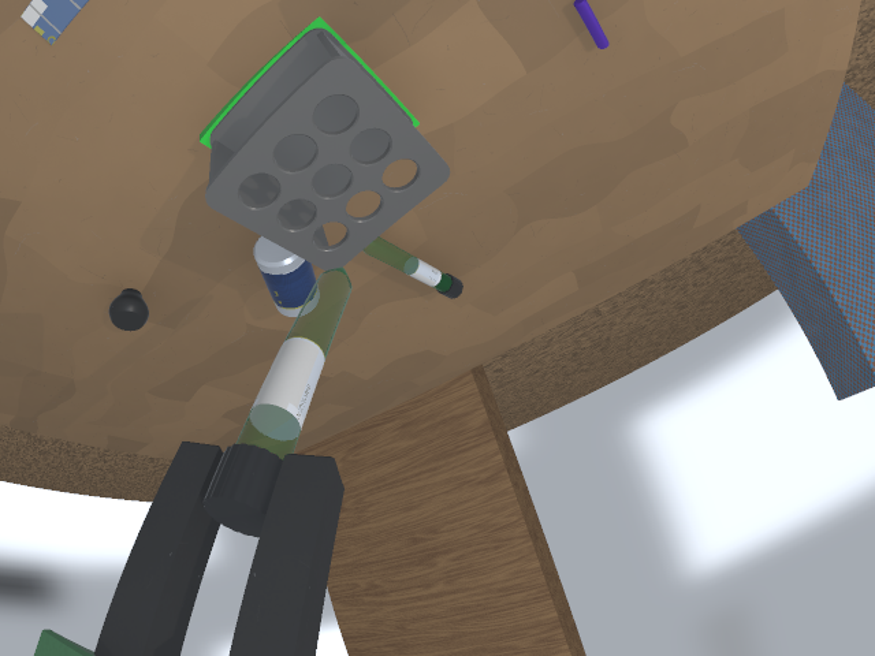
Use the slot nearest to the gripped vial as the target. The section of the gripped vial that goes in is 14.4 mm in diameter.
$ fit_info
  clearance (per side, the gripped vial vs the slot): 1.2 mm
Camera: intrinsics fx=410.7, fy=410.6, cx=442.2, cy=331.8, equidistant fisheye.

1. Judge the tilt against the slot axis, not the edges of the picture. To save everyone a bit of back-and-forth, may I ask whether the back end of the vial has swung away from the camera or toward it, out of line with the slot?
Toward
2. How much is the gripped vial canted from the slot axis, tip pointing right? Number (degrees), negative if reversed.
21
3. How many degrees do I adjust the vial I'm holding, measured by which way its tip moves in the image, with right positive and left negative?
-21°
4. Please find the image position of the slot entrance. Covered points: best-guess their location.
(330, 237)
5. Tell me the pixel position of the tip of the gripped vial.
(341, 270)
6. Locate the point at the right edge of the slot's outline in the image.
(347, 231)
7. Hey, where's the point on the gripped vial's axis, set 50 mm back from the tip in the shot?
(308, 343)
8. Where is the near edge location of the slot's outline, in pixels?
(326, 224)
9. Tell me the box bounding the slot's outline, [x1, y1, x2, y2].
[313, 222, 348, 250]
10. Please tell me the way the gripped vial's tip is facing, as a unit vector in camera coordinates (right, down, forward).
[0.02, -0.59, 0.81]
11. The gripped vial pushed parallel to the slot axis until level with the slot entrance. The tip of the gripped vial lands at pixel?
(329, 235)
